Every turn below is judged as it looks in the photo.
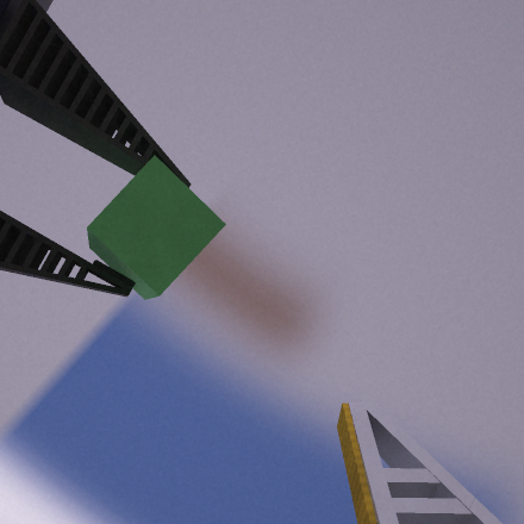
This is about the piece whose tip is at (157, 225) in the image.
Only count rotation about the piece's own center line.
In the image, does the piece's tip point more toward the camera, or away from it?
toward

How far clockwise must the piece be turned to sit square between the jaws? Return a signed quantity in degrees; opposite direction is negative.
-13.5

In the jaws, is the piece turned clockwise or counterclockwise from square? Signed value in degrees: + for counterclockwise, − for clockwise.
-13.5
